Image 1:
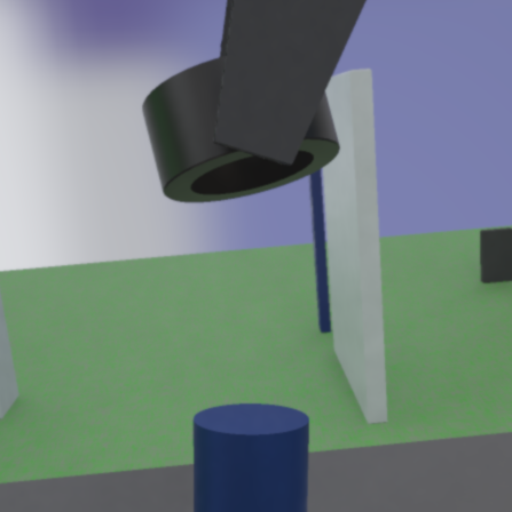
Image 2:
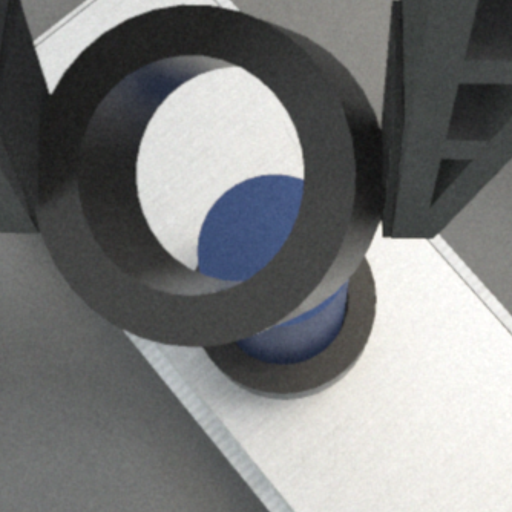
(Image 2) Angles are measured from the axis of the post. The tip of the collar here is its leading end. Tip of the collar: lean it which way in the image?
Left

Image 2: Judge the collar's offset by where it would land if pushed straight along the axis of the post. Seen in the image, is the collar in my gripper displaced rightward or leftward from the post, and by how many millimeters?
Leftward, 2 mm

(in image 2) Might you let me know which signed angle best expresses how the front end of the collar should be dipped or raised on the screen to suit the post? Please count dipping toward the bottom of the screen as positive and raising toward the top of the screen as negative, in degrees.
+13°
